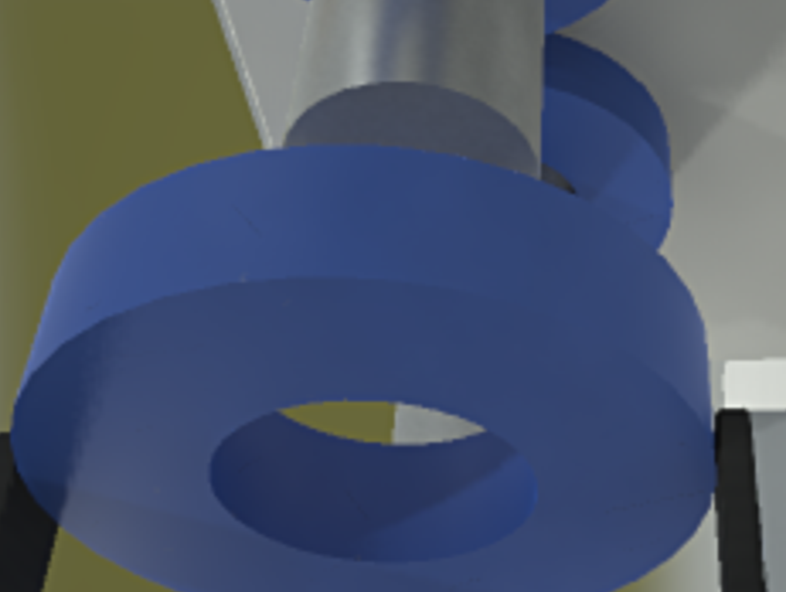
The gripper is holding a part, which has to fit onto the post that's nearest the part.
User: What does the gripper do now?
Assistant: It's lined up and straight, so guide it straight on.
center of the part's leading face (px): x=389, y=365
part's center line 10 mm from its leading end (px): x=376, y=481
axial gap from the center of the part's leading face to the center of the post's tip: 19.5 mm
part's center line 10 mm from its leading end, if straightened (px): x=377, y=481
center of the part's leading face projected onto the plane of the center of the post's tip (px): x=410, y=175
